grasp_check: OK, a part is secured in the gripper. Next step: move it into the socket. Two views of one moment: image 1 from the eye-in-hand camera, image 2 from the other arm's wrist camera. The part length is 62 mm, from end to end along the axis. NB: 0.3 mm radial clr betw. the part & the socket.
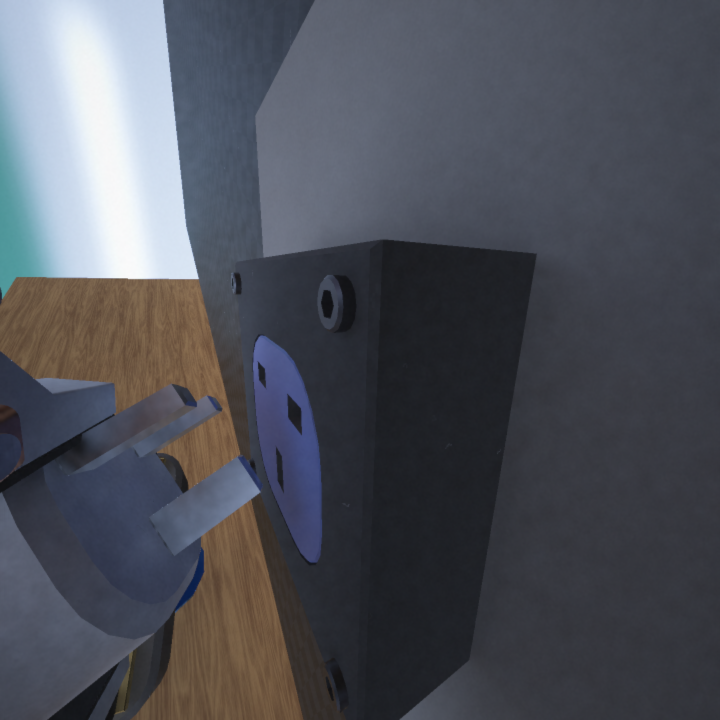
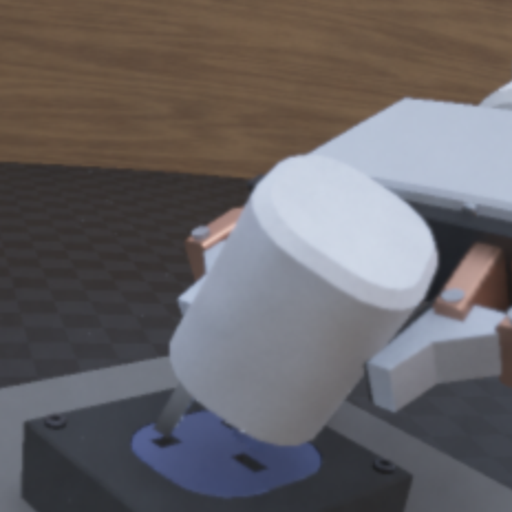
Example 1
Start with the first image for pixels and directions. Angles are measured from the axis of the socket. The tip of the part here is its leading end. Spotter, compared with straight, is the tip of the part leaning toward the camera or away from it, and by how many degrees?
Toward the camera, 15°
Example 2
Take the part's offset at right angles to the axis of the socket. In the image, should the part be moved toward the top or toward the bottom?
Bottom
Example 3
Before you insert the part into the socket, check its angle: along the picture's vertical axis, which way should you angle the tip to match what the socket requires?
Down
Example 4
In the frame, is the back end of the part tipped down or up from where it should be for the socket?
down
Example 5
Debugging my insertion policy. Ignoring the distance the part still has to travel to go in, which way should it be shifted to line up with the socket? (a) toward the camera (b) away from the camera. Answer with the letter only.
a
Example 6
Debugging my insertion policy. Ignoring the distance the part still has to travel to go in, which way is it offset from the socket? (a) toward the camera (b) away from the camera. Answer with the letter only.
b
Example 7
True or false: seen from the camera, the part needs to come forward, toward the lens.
True
